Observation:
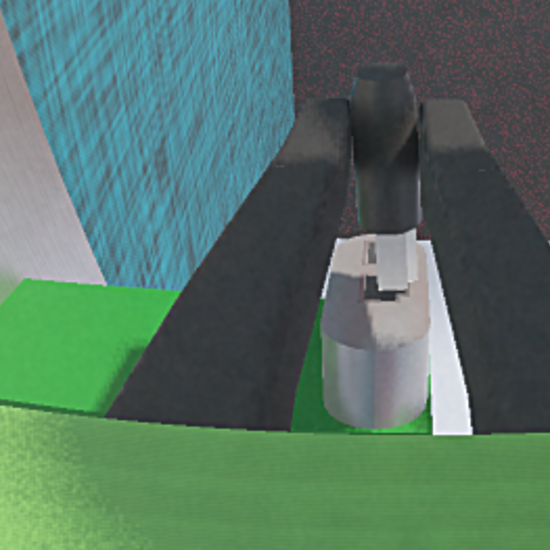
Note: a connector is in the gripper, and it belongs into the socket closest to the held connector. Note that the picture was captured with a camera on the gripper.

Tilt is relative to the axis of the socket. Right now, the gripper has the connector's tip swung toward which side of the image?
Right
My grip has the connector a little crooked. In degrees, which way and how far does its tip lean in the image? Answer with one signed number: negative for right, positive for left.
-3.8°
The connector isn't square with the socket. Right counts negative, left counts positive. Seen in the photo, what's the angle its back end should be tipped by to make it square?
-3.8°
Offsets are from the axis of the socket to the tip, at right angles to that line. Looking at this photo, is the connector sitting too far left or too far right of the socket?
It's sitting too far right.
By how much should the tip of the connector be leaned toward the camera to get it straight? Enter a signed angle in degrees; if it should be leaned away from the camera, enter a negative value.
4.7°
